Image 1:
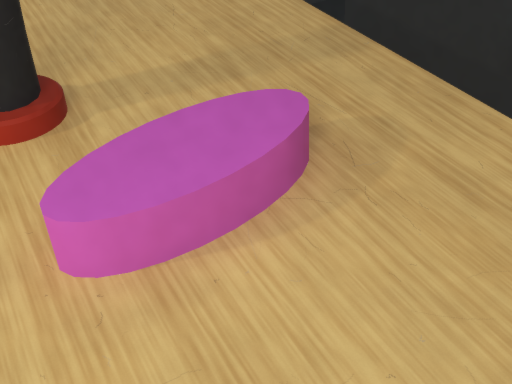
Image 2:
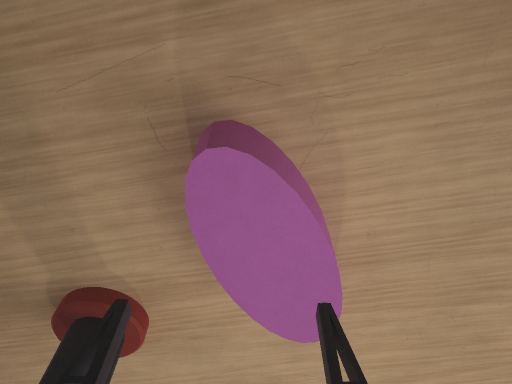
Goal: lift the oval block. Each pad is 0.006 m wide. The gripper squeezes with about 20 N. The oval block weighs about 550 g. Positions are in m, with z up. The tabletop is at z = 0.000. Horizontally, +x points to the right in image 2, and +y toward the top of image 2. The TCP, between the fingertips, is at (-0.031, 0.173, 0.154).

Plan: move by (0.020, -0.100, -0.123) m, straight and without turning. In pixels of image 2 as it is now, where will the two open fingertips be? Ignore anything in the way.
(231, 261) and (308, 262)

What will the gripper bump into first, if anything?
The oval block
